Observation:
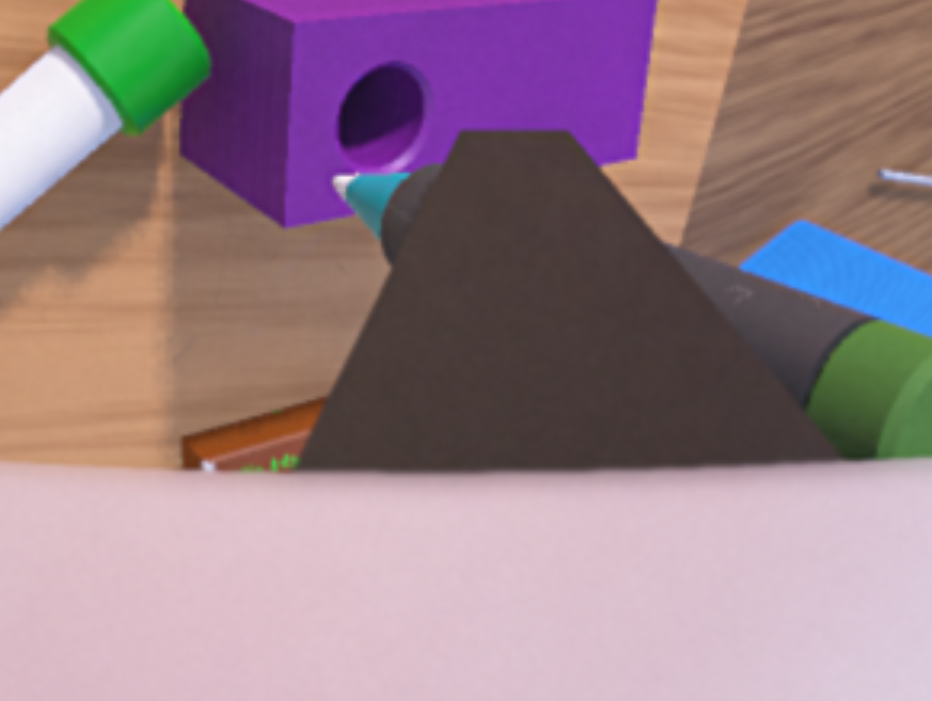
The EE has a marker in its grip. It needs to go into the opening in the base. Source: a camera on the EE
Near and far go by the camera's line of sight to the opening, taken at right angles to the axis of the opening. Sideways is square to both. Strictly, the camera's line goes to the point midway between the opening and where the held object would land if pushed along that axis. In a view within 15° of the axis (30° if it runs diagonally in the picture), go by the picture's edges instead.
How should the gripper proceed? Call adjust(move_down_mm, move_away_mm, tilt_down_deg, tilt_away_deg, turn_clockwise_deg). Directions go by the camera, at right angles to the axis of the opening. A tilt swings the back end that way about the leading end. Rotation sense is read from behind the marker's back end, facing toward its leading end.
adjust(-10.9, 12.5, 4, 6, 0)
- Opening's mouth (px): (385, 119)
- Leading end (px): (337, 182)
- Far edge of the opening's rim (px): (420, 140)
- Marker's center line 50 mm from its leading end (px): (585, 289)
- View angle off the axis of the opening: 40°
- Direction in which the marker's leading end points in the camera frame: [-0.59, -0.19, 0.78]
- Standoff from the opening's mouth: 12.6 mm
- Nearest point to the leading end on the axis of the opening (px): (437, 146)
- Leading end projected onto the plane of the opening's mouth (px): (289, 152)
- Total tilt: 7°
